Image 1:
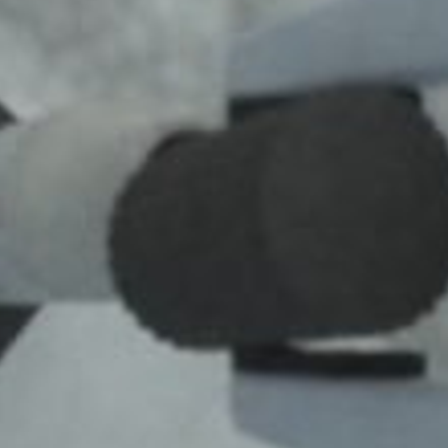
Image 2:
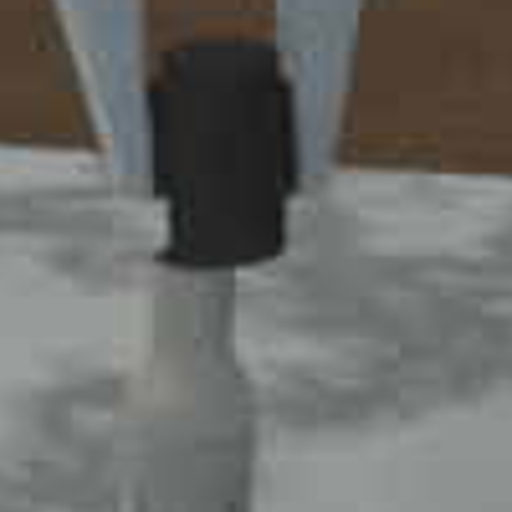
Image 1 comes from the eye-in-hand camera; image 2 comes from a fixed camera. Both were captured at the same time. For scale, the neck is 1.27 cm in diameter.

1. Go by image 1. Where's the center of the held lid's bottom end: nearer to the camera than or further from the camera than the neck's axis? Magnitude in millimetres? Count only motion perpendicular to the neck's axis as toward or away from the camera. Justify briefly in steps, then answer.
Image 1: leading end at (198, 248), neck at (193, 187)
Image 2: leading end at (228, 246), neck at (193, 257)
Let g be the gap along the axis, d the offset away from image 1's camera, and s the offset downward in image 1
s ≈ 5.2 mm
In image 1 it looks -0.3 mm out along the axis: 0.42 g + 0.91 d - 0.04 s = -0.3
In image 2 it looks 1.8 mm out along the axis: 0.94 g + 0.33 d + 0.1 s = 1.8
Solving: g = 1.7 mm, d = -0.9 mm
Answer: Nearer, 0.9 mm

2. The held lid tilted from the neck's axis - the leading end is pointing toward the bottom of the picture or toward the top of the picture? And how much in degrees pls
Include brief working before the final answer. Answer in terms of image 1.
Leading end at (198, 248)
20 mm back along its center line: (306, 223)
If it were straight, that would be at (305, 240)
The difference has a component of 17.2 px toward the top of the picture
At about 13.48 px/mm, that's 17.2 / 13.48 = 1.3 mm
Its back end leans asin(1.3 / 20) = 4° that way, so its leading end points toward the bottom of the picture
Answer: Down, 4°
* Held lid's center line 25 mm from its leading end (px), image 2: (220, 85)
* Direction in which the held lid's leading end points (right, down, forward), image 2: [0.01, 0.89, 0.46]
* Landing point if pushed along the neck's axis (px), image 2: (227, 256)
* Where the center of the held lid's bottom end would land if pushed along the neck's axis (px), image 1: (191, 248)

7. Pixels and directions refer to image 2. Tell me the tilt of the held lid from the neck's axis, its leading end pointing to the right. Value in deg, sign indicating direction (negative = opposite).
+4

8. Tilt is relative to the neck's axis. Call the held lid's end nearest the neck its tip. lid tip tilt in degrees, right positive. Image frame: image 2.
4

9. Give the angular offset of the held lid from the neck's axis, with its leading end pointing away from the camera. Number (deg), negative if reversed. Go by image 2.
0
